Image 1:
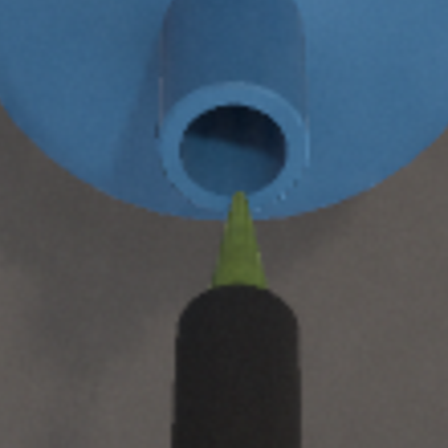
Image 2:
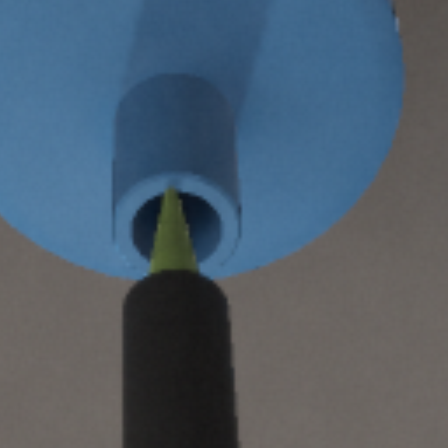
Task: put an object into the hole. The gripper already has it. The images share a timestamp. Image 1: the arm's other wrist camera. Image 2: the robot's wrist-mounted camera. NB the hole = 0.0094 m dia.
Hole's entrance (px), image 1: (233, 151)
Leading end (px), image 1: (239, 197)
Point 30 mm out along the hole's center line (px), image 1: (234, 356)
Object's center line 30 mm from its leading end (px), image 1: (237, 403)
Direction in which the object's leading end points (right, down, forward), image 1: [0.02, -0.59, 0.80]
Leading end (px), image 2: (170, 192)
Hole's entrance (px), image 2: (176, 230)
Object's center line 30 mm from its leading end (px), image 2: (177, 374)
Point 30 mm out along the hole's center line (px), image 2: (180, 412)
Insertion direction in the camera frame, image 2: [-0.01, -0.61, 0.79]
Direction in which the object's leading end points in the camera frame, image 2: [-0.02, -0.62, 0.79]
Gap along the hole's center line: 0 mm
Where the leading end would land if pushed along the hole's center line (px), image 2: (170, 191)
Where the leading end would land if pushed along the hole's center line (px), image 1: (239, 196)
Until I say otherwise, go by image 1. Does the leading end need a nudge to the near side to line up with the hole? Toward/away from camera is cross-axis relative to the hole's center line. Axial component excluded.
Yes
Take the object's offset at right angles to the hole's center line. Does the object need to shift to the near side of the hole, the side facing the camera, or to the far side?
near
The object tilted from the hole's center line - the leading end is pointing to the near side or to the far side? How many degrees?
0°
